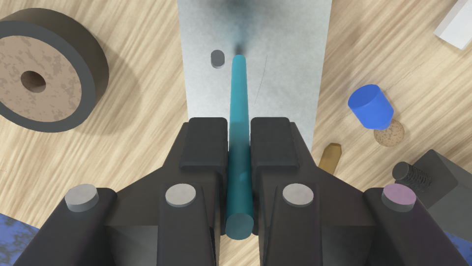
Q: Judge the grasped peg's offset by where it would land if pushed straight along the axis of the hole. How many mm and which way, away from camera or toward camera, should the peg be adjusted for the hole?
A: 1.2 mm away from the camera.

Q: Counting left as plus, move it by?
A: 7.7 mm

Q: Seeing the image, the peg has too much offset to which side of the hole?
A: The right

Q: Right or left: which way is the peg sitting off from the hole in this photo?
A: right

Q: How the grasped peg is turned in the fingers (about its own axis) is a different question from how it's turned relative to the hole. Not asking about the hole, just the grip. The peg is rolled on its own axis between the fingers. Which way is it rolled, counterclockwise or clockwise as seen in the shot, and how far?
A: Clockwise, 7°

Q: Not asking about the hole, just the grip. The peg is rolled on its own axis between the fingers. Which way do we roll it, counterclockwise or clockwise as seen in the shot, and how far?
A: Counterclockwise, 7°

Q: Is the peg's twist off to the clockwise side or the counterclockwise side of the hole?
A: clockwise
